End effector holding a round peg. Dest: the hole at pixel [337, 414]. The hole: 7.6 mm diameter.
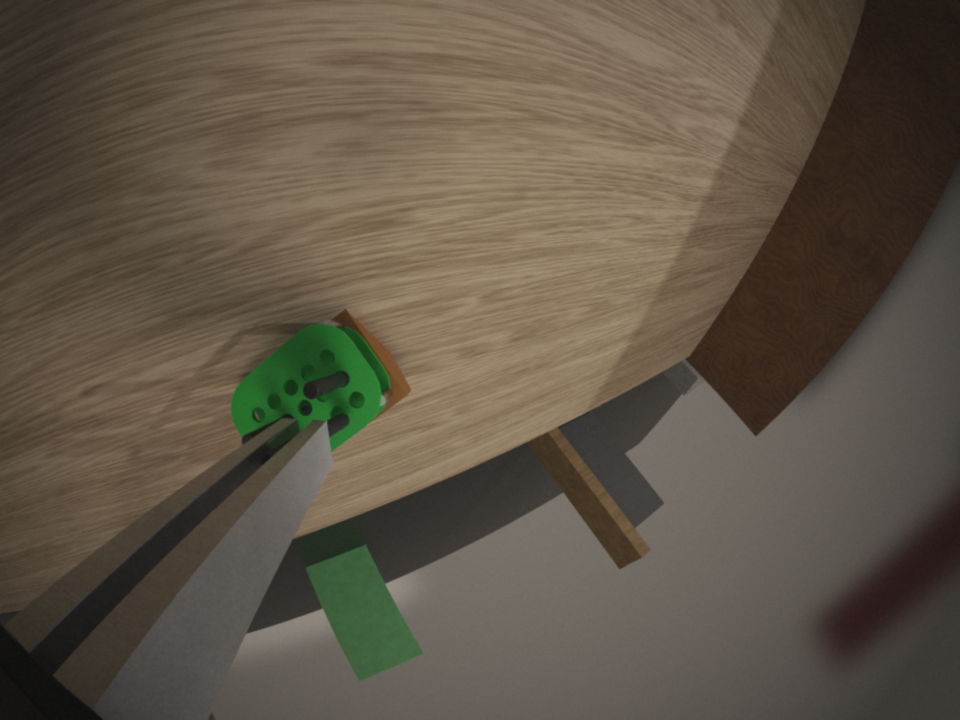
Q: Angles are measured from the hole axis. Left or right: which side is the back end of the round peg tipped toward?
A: Left
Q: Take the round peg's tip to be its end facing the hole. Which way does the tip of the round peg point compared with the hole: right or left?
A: Right
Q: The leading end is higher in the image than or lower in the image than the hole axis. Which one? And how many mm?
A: lower, 1.0 mm
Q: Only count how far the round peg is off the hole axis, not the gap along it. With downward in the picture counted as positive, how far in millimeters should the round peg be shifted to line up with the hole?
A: -1.0 mm
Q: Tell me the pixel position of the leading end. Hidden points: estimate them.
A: (343, 419)
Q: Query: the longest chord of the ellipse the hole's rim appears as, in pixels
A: 17 px
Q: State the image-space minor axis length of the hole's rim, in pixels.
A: 15 px
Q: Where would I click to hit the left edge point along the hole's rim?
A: (329, 414)
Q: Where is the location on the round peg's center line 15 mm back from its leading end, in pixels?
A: (330, 427)
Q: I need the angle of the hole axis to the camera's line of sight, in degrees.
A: 21 deg
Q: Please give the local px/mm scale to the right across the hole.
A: 2.1
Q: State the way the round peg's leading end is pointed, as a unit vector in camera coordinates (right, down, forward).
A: [0.00, -0.05, 1.00]
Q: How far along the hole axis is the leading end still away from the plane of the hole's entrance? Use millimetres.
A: 6.5 mm
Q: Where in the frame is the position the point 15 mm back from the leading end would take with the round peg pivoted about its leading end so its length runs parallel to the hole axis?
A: (333, 427)
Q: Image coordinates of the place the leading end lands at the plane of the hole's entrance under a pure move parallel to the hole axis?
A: (347, 416)
